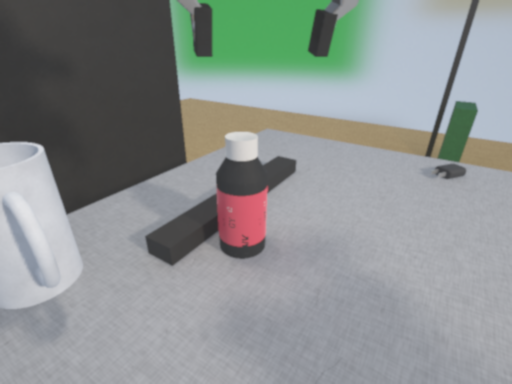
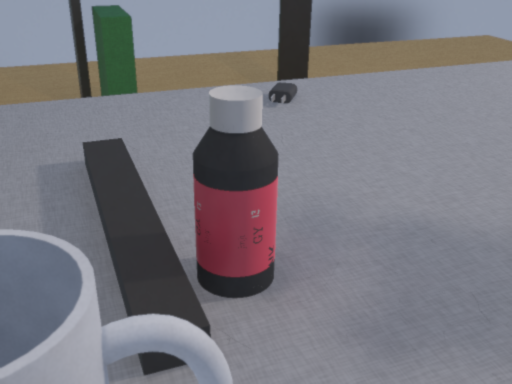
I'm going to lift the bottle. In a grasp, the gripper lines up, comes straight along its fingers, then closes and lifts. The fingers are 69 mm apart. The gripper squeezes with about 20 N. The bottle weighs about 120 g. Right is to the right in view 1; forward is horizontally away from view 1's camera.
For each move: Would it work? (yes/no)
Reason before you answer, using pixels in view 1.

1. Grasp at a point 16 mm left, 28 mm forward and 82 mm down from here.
Open fingertips: [202, 160] and [279, 153]
Their height above the table: 97 mm
Way in: clear.
The fingers overlap it by 19 mm from their tips.
Width at the pads: 27 mm
Once gripped, the pads press on it head-on.
Weight: about 120 g
Center of mass: [242, 202]
The pads can hold that.
Answer: yes
